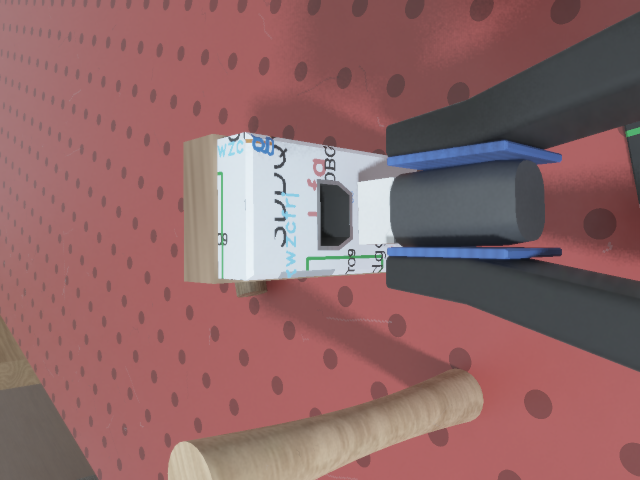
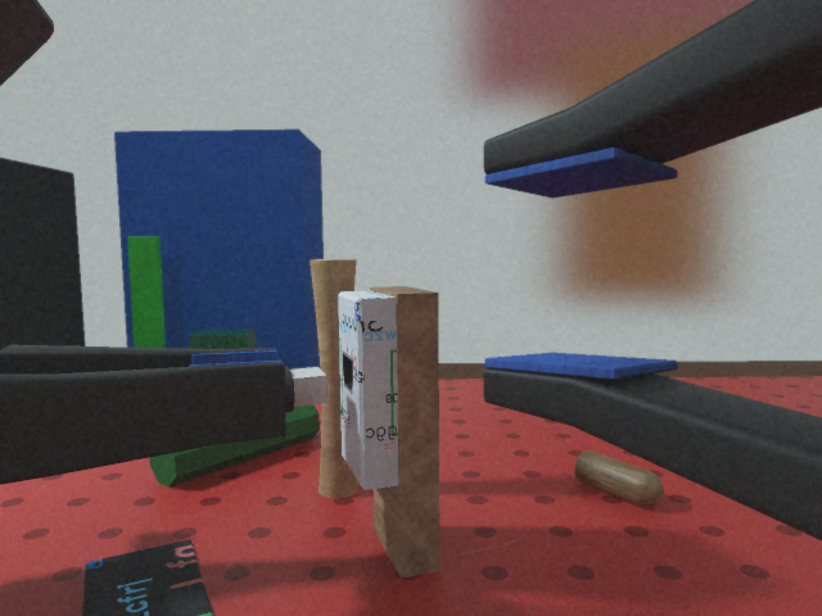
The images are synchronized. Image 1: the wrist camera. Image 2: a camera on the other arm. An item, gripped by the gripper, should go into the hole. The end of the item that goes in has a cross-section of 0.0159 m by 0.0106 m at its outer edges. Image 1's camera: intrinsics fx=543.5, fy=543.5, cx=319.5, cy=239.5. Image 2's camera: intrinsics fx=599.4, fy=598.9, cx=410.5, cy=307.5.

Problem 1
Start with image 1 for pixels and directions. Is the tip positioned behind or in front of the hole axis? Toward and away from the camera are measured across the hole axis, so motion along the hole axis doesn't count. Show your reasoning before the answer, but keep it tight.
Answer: Image 1: tip at (371, 214), hole at (335, 215)
Image 2: tip at (323, 385), hole at (347, 372)
Let g be the gap along the axis, d the offset away from image 1's camera, and s the offset downward in image 1
s ≈ 0.2 mm
In image 1 it looks 9.4 mm out along the axis: 0.71 g + 0.71 d = 9.4
In image 2 it looks 4.1 mm across the axis (down is positive): 0.99 d - 0.14 s = 4.1
Solving: g = 9.1 mm, d = 4.2 mm
Answer: behind

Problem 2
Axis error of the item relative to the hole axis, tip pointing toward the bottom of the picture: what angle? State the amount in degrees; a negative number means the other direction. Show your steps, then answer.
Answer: Tip at (371, 214)
30 mm back along its center line: (474, 205)
If it were straight, that would be at (472, 207)
The difference has a component of 2.1 px toward the top of the picture
At about 4.5 px/mm, that's 2.1 / 4.5 = 0.5 mm
Its rear end leans asin(0.5 / 30) = 1° that way, so its tip points toward the bottom of the picture
Answer: 1
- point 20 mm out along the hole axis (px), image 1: (393, 211)
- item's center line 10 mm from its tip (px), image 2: (295, 388)
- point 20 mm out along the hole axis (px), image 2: (292, 376)
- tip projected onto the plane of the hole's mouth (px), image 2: (348, 383)
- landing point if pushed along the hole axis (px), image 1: (346, 215)

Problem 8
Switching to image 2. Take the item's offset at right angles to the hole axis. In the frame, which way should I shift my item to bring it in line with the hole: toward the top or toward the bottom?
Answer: top

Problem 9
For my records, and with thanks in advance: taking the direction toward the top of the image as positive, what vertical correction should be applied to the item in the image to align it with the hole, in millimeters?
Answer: +4.1 mm

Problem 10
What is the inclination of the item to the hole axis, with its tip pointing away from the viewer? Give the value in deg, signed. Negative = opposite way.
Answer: 1
